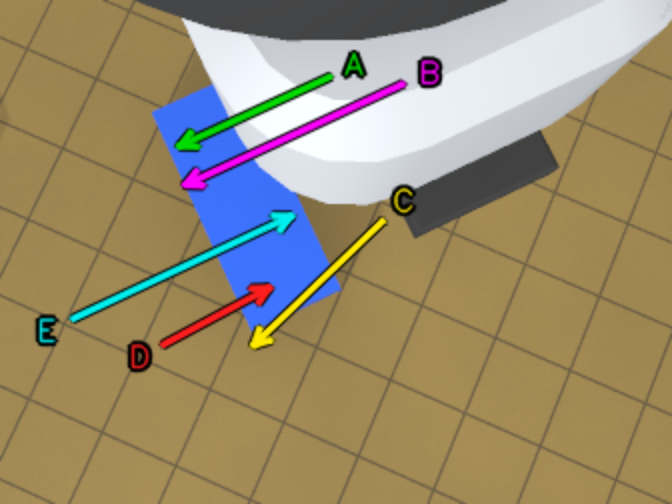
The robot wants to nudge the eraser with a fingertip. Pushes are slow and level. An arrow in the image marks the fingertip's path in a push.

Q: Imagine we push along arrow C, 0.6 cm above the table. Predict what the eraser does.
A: It slides, and turns clockwise by about 35° (seen from above).
